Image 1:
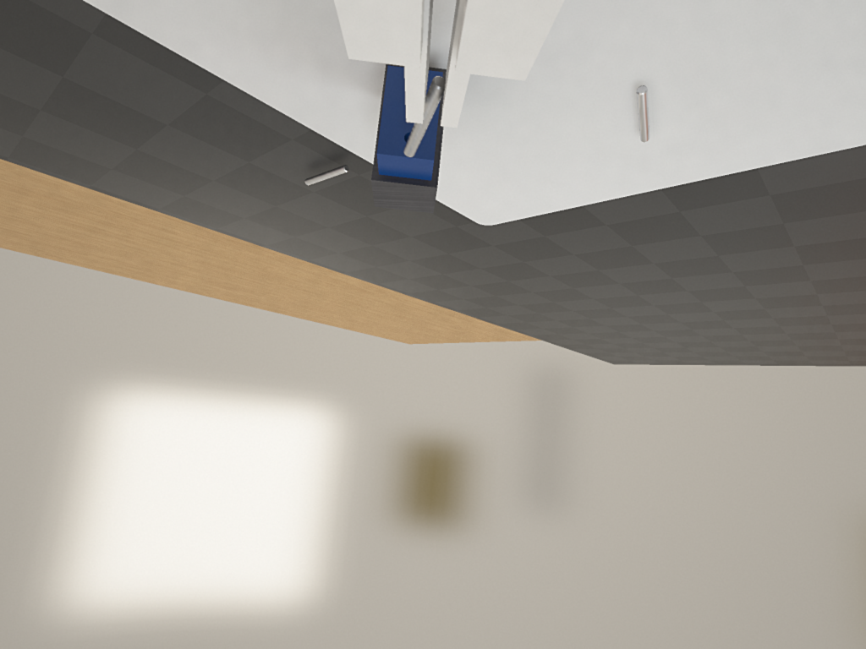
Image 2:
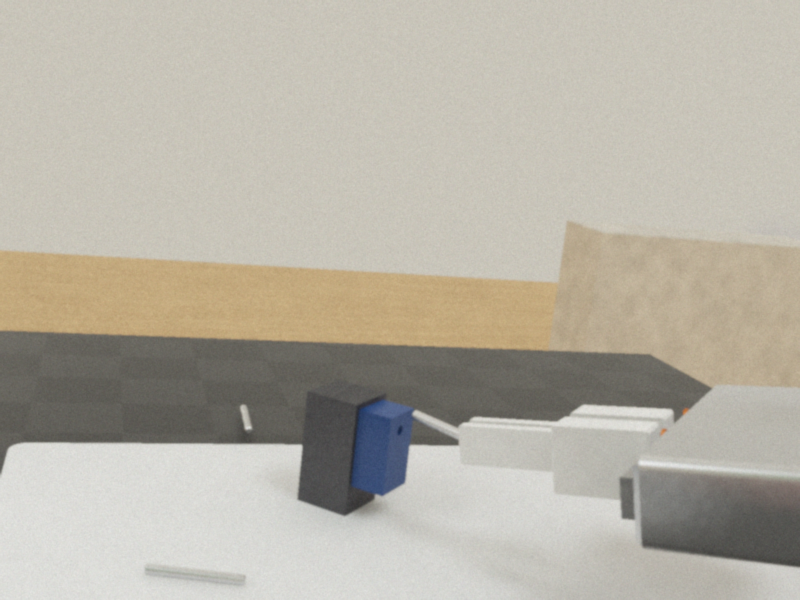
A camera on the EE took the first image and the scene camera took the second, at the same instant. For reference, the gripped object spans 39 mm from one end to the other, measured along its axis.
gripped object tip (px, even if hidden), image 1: [409, 152]
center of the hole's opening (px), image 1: [410, 138]
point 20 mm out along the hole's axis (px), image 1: [411, 106]
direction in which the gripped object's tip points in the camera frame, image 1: [-0.27, 0.20, 0.94]
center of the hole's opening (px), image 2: [400, 430]
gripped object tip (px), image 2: [414, 414]
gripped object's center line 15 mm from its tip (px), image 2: [439, 425]
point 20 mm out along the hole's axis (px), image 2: [438, 441]
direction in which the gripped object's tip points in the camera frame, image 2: [-0.74, -0.26, 0.62]
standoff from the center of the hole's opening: 6.6 mm
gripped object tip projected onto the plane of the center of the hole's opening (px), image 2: [401, 411]
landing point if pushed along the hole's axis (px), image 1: [408, 161]
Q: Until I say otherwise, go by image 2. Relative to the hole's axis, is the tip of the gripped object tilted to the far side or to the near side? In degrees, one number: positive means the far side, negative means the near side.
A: +10
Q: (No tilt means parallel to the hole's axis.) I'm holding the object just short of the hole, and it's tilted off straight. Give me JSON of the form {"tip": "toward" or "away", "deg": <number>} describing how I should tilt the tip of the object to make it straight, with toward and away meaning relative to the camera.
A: {"tip": "toward", "deg": 10}
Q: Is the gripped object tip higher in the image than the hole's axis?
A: yes
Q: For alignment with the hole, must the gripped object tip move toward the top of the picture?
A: no
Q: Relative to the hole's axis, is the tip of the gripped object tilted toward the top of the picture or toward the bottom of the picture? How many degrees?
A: 7° up
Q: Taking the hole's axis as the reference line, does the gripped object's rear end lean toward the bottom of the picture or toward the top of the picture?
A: down
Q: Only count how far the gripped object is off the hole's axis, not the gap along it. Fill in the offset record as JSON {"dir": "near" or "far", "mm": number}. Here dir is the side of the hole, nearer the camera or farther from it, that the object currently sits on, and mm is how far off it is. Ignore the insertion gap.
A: {"dir": "near", "mm": 3.7}
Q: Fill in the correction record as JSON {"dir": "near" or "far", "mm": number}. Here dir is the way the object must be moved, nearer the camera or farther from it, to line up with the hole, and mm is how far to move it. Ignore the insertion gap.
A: {"dir": "far", "mm": 3.7}
